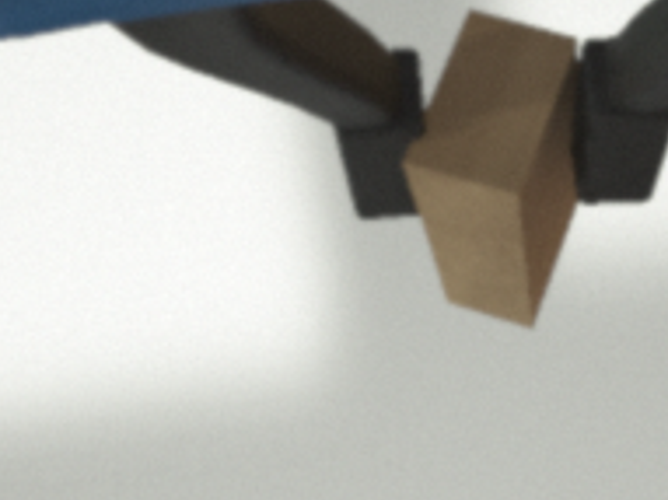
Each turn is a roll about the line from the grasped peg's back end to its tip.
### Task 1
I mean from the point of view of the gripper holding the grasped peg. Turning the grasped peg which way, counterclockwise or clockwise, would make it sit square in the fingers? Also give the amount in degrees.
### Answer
24° counterclockwise
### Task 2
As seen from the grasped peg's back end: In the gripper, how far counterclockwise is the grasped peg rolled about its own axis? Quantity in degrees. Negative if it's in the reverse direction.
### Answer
-24
